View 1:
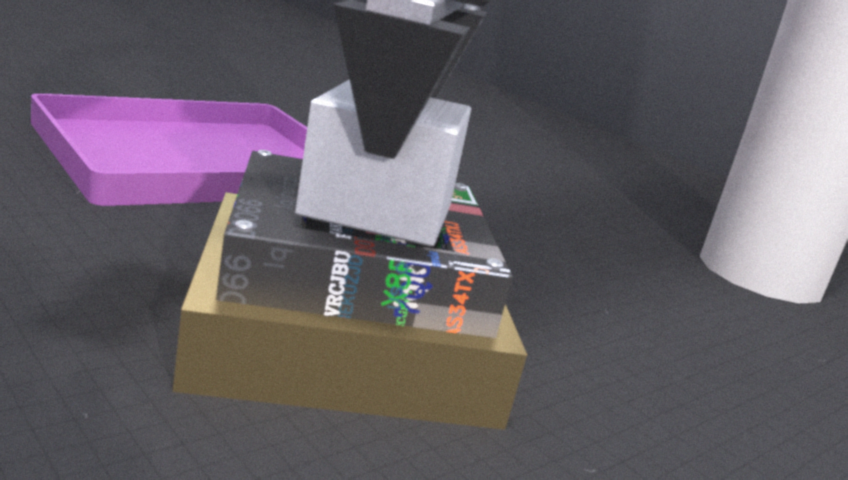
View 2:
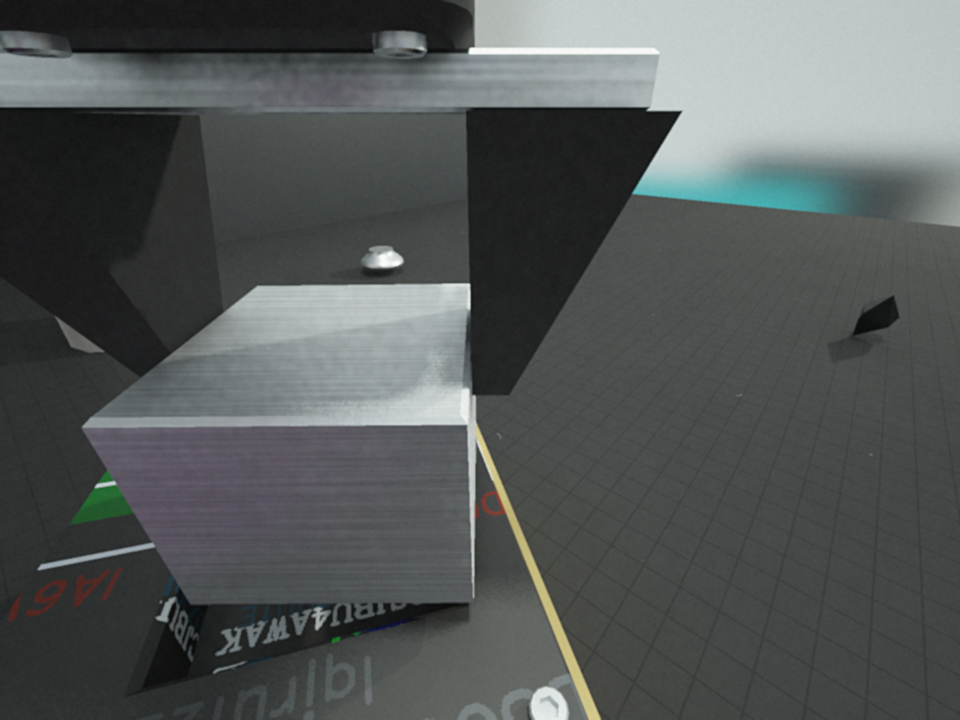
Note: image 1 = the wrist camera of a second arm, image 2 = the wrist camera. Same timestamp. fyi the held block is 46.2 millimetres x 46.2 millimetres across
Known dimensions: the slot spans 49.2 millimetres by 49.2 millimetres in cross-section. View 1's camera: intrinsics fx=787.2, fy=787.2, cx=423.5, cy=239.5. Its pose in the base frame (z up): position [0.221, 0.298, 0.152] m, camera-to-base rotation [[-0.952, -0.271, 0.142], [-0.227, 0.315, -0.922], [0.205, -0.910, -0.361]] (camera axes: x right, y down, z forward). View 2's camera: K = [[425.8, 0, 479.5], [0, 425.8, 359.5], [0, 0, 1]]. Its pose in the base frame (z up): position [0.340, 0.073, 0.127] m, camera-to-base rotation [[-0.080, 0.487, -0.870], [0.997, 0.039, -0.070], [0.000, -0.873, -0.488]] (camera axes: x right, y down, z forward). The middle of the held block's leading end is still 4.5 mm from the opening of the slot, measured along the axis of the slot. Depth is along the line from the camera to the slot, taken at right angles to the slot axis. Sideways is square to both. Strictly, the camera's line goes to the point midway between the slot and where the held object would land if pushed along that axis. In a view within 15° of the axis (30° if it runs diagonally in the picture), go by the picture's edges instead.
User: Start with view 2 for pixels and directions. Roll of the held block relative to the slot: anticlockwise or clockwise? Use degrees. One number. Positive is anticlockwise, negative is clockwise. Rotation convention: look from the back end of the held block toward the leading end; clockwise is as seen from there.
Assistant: -14.9
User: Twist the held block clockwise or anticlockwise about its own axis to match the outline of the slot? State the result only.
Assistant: anticlockwise
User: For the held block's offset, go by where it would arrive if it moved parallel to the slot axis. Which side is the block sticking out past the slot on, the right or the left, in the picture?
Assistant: right
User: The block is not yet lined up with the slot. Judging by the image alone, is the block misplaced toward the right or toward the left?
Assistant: Toward the right
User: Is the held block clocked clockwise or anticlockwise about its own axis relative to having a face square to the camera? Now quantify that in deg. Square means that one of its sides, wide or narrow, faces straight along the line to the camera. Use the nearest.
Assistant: 21.6 deg clockwise
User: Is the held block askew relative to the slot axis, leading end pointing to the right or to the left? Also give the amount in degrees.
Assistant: 1.0 deg right
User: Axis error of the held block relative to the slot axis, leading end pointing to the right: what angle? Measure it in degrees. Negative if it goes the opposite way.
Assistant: 1.0
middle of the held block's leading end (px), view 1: (378, 210)
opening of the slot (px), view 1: (375, 212)
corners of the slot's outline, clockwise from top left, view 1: (309, 180), (433, 200), (449, 249), (305, 227)
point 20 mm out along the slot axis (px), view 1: (385, 160)
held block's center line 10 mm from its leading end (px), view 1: (383, 183)
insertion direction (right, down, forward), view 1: [-0.21, 0.91, 0.36]
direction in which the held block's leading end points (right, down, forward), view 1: [-0.19, 0.92, 0.35]
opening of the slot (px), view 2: (320, 519)
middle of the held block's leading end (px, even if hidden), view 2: (365, 496)
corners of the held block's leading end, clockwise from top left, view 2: (298, 429), (472, 427), (468, 600), (200, 602)
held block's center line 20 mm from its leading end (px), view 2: (349, 421)
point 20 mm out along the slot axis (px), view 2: (300, 446)
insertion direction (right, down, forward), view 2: [0.00, 0.87, 0.49]
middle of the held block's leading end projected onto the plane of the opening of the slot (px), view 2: (368, 511)
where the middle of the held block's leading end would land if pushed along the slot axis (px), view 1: (375, 222)
